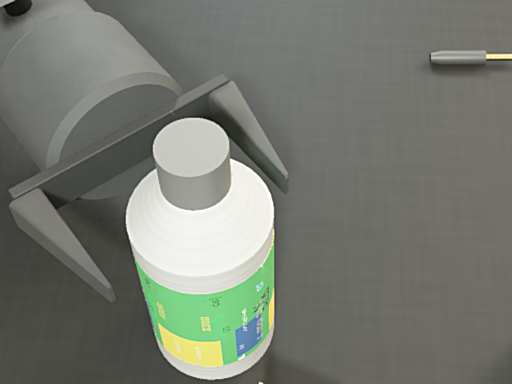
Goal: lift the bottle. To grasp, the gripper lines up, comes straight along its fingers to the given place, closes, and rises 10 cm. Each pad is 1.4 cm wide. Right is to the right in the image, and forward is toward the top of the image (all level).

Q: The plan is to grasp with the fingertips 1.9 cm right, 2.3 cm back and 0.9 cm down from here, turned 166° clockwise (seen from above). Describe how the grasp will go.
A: A finger catches its edge, and pushes it aside.
